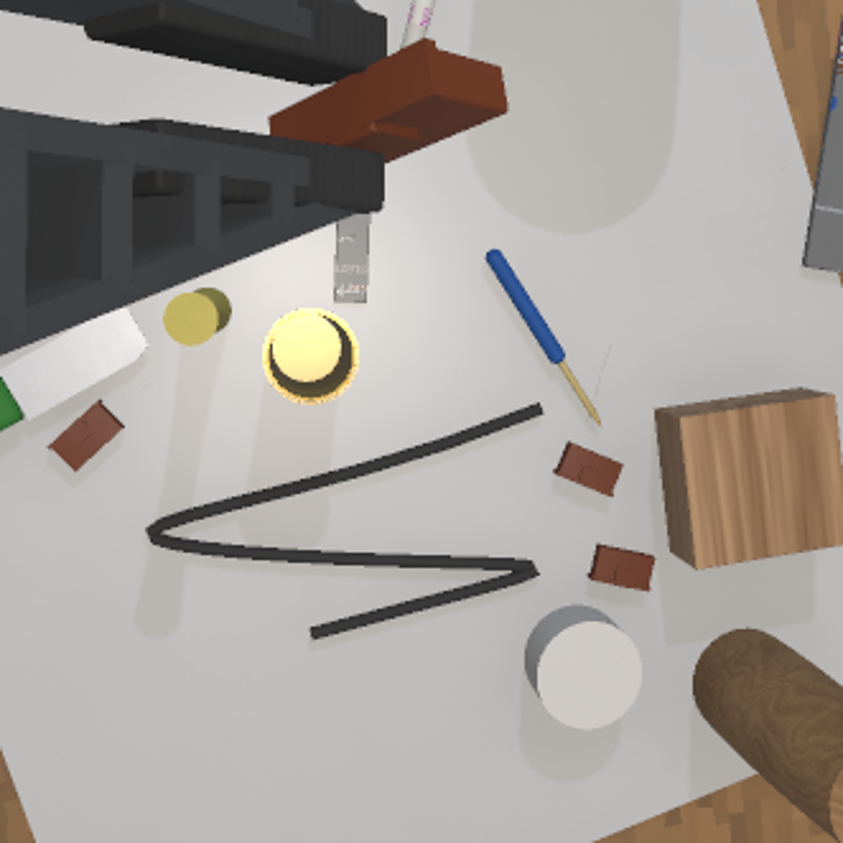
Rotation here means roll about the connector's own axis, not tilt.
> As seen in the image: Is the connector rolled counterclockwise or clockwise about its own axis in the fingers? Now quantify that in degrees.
14° counterclockwise
